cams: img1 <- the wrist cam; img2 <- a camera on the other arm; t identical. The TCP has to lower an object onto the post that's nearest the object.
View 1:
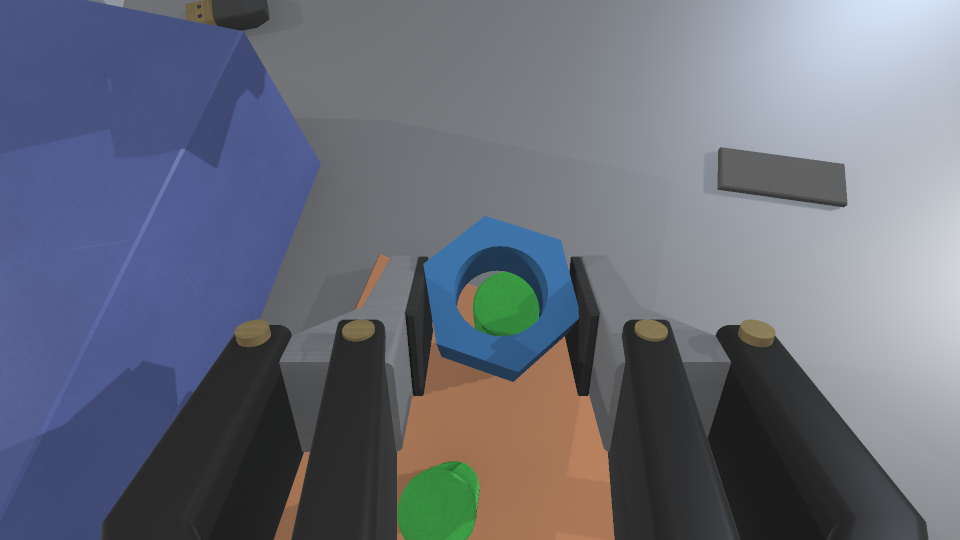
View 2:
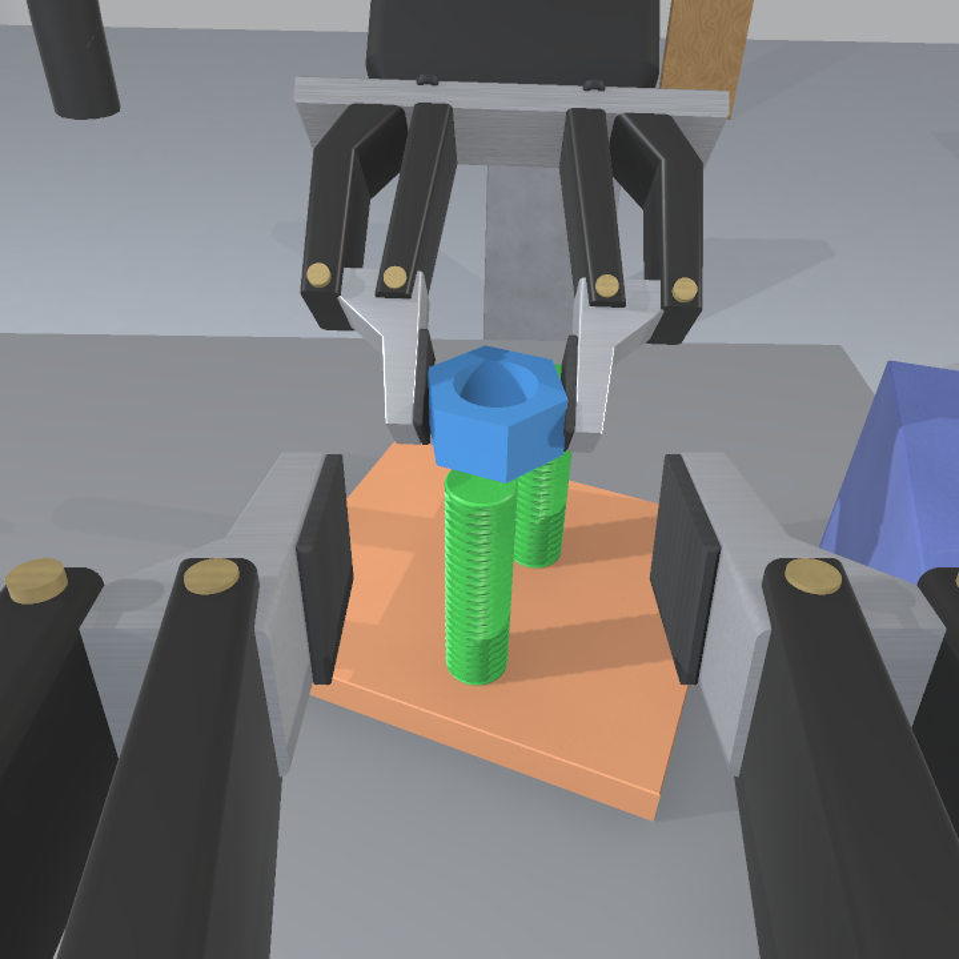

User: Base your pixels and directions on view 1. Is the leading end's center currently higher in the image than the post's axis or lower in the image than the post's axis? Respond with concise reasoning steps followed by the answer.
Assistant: Leading end at (498, 309), post at (507, 304)
Gap along the axis ≈ 8.4 mm
Pushed straight on, it lands at (497, 319)
Its miss has a component of 15.3 px toward the bottom of the picture
Scale that way ≈ 4.42 px/mm
Offset = 15.3 / 4.42 = 3.5 mm
=> Lower
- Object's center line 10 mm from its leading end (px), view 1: (500, 295)
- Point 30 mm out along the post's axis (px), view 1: (515, 256)
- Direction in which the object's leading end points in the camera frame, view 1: [-0.01, 0.33, 0.94]
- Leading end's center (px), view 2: (494, 439)
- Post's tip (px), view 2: (481, 481)
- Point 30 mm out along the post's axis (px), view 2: (484, 356)
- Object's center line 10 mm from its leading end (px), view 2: (495, 398)
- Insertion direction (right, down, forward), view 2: [-0.02, 0.78, 0.63]
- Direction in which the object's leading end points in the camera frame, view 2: [-0.01, 0.78, 0.63]
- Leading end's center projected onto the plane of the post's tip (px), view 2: (493, 471)
